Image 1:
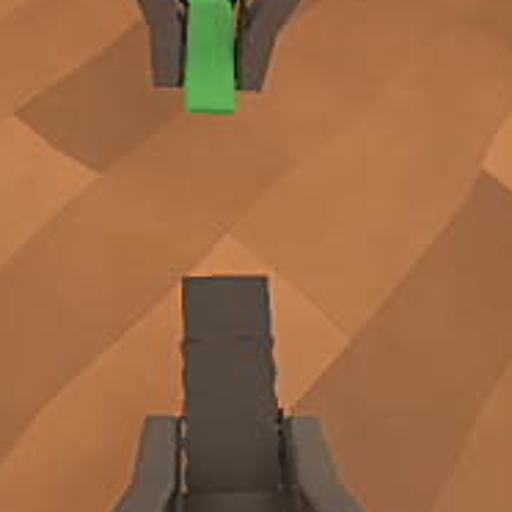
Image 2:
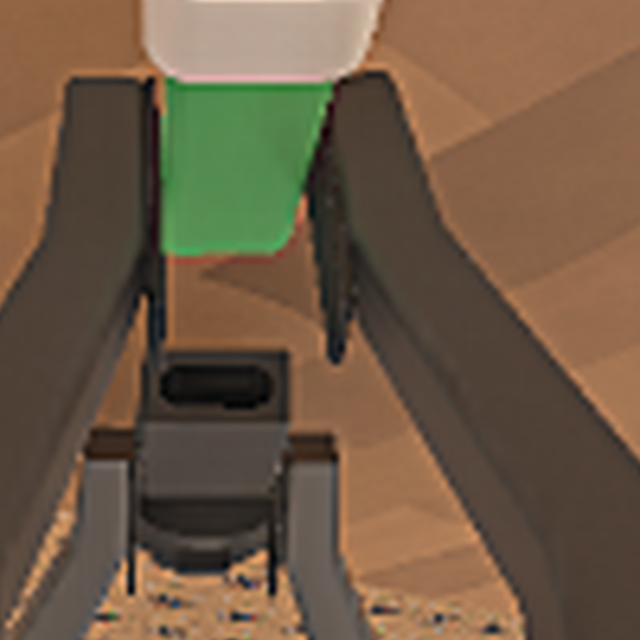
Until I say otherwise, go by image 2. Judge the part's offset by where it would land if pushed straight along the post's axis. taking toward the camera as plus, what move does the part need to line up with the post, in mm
-1.4 mm
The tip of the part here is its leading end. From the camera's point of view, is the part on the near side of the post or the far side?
The near side.
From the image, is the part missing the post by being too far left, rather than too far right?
No
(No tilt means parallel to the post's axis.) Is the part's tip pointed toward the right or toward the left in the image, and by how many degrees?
Toward the left, 2°
